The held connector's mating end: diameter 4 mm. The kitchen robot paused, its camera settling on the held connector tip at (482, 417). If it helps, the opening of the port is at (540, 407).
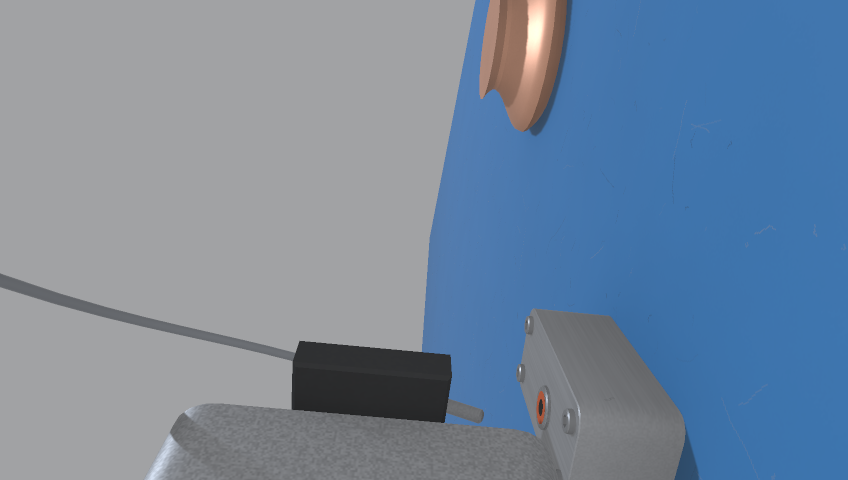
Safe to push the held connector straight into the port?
Not yet. Swing the held connector's rear end 12° toward the bottom of the picture and 22° nearer to the camera, pivoting on its tip. Shift the held connector 4.0 mm toward the top of the picture. Then push it straight in.
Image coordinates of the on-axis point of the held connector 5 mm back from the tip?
(465, 411)
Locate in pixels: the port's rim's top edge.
(541, 398)
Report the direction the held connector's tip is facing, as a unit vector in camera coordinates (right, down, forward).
[0.91, 0.20, -0.36]
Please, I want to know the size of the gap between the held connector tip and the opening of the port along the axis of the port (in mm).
16.2
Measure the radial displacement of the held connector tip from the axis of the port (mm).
4.0
